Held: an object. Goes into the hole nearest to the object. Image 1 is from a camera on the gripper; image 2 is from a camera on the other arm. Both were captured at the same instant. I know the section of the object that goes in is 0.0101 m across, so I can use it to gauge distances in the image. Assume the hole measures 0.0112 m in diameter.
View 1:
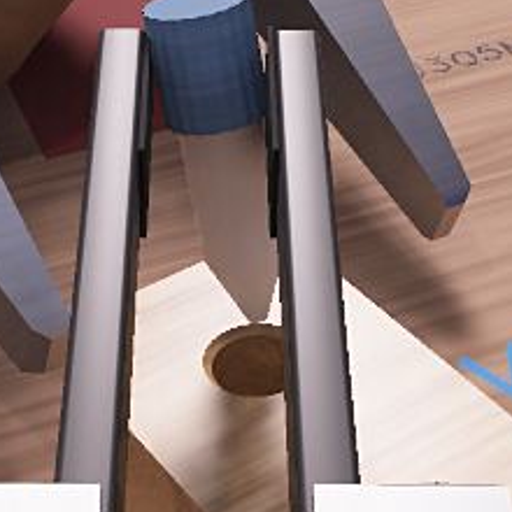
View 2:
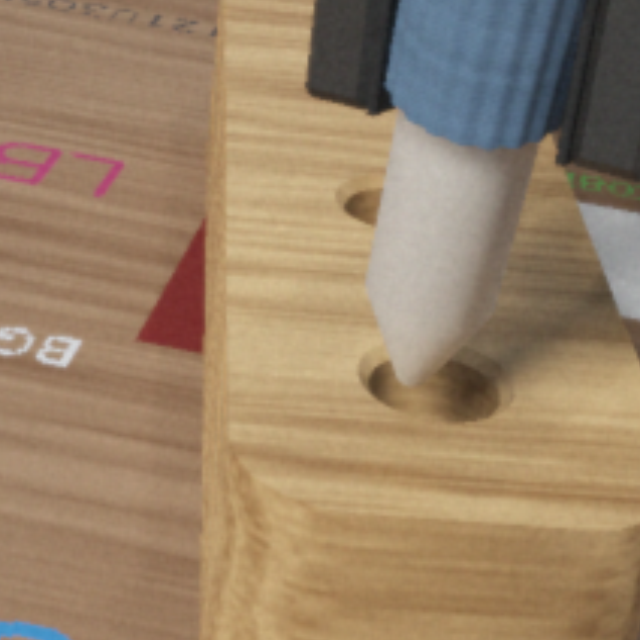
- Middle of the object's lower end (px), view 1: (257, 318)
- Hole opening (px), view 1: (257, 358)
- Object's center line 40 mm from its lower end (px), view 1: (197, 10)
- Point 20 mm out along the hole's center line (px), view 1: (248, 223)
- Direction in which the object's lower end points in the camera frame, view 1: [0.18, 0.95, 0.27]
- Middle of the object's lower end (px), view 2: (411, 375)
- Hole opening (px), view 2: (436, 378)
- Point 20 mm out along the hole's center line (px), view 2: (478, 153)
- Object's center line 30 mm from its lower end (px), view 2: (485, 53)
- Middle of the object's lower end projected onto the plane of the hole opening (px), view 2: (407, 400)
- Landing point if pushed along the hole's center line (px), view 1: (258, 333)

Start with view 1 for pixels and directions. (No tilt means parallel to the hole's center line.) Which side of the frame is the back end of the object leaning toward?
Left

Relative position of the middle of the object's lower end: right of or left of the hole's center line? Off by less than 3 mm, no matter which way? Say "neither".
neither

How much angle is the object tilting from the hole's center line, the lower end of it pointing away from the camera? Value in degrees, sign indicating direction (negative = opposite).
-12

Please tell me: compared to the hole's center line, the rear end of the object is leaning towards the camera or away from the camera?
Away

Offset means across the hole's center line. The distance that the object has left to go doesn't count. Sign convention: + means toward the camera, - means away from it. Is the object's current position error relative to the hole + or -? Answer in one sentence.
The error is -.

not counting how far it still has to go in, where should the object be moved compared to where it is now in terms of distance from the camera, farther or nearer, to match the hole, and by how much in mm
nearer, 4.7 mm

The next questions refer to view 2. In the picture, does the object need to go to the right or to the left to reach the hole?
It needs to go to the right.

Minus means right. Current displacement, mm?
2.0 mm
